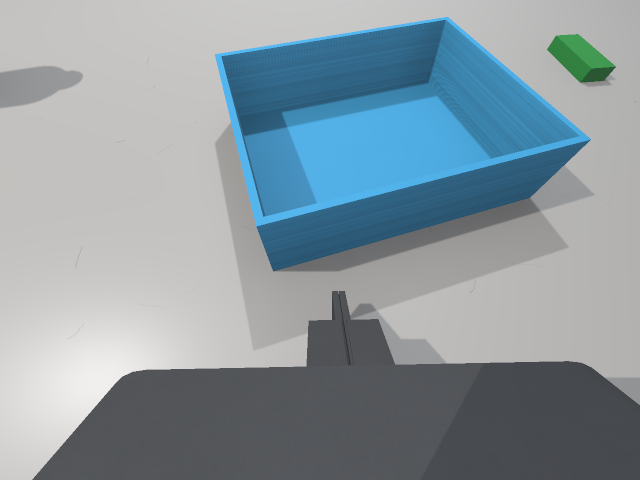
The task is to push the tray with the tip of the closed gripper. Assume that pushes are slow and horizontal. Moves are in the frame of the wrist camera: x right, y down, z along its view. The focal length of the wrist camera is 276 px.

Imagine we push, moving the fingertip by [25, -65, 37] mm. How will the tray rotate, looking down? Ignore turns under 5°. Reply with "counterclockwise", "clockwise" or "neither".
neither

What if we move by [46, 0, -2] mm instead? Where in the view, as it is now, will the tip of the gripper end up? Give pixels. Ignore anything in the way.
[430, 309]

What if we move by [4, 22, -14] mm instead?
[349, 364]
